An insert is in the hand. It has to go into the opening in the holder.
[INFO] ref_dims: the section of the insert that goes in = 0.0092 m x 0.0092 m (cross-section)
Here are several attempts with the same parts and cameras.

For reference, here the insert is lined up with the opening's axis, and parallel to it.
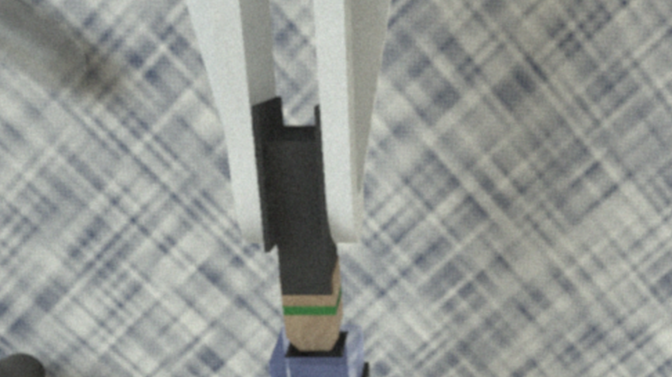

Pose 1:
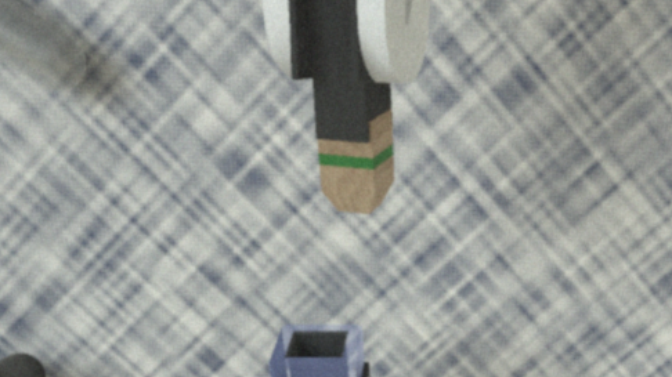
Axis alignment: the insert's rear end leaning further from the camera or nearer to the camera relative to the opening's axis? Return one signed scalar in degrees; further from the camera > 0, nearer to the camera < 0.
1
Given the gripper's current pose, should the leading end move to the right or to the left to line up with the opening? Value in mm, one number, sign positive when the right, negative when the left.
-9.2
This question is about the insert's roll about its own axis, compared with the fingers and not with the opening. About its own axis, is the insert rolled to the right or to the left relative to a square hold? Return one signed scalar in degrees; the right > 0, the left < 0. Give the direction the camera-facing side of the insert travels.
0
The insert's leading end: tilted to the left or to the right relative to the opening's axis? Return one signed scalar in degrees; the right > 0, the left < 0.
0
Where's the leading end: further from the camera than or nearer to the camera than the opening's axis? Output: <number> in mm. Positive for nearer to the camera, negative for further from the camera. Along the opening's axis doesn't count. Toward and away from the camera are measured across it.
1.5
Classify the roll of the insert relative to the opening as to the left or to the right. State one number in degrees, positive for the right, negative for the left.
-17
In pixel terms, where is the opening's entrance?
(317,343)
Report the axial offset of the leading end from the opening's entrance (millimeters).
26.0 mm

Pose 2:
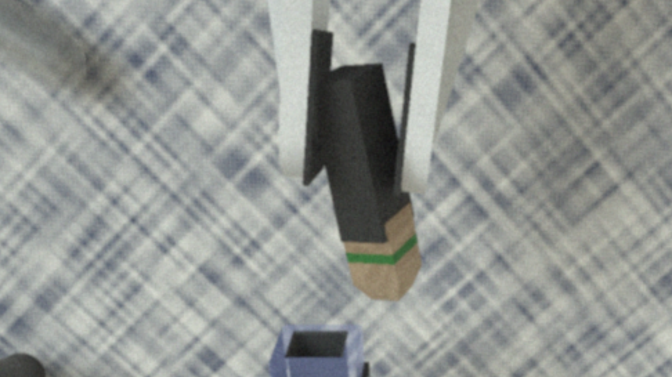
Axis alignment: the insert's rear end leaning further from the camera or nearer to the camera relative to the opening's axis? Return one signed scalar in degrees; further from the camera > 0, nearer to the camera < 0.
0
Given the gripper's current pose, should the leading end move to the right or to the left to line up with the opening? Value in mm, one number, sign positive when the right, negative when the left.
-14.1
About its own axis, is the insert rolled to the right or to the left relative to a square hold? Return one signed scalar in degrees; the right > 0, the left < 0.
-24
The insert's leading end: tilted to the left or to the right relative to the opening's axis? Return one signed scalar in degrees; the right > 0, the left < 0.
9
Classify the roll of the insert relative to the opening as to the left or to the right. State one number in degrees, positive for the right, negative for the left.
-24
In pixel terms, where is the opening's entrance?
(317,343)
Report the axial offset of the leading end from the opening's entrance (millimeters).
9.6 mm

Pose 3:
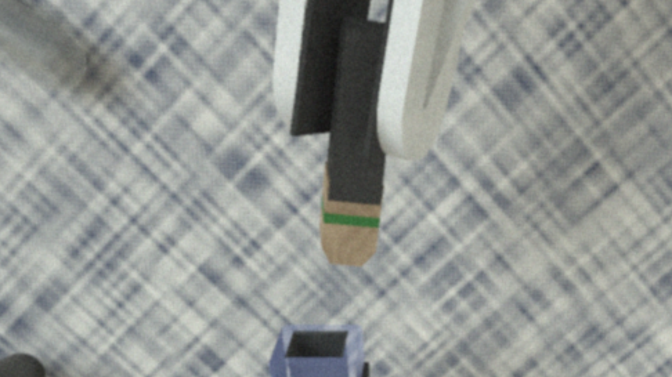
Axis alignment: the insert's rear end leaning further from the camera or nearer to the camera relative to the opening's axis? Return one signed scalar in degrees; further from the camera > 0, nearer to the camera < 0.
-2
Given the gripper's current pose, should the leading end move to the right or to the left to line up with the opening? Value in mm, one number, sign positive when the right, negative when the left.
-6.2
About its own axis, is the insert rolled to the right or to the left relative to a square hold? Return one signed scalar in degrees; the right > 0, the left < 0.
31
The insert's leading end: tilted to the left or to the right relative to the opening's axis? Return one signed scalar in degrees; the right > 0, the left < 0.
-9
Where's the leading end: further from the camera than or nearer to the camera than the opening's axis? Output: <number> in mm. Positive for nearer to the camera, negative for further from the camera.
-0.3
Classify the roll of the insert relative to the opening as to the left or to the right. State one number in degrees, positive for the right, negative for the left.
10
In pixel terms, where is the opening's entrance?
(317,343)
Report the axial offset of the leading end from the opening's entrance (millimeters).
16.3 mm

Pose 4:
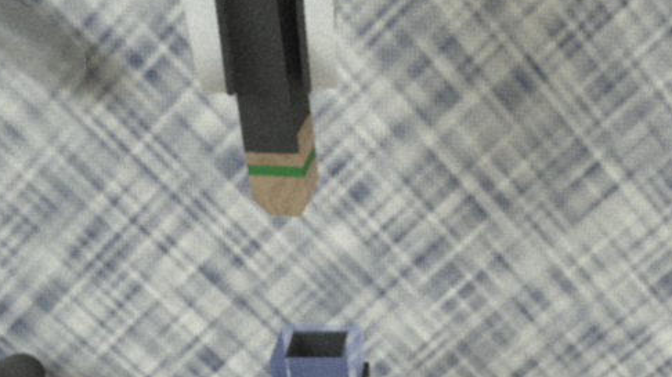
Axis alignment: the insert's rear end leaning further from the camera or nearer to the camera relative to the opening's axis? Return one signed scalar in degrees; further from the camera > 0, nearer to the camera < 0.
-7
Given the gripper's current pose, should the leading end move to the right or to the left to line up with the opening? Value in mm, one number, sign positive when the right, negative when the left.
2.5
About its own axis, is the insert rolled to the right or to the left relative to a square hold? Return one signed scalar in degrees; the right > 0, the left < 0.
-15
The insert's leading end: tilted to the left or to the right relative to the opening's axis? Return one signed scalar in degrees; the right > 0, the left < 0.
2
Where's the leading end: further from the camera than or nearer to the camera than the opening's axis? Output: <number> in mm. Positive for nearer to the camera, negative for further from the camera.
-4.6
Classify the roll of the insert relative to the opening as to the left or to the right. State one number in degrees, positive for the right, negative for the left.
-5
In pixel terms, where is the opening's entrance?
(317,343)
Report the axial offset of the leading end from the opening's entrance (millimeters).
24.3 mm

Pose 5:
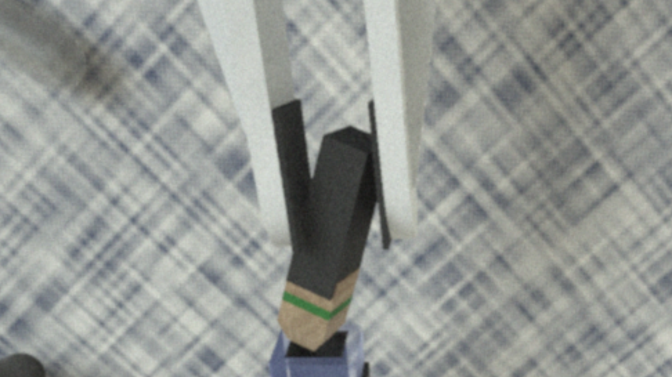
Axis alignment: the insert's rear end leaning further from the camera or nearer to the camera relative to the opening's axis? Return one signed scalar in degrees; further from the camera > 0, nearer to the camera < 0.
-4
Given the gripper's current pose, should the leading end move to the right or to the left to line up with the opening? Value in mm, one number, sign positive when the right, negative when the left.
1.7
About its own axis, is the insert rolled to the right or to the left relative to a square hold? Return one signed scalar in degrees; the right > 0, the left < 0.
-19
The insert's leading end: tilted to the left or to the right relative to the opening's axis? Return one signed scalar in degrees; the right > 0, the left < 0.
-17
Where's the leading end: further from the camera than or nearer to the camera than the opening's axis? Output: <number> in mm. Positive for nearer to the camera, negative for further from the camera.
0.0
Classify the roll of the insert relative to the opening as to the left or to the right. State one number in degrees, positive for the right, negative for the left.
-19
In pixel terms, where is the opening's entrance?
(317,343)
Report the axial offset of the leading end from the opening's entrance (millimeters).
1.2 mm
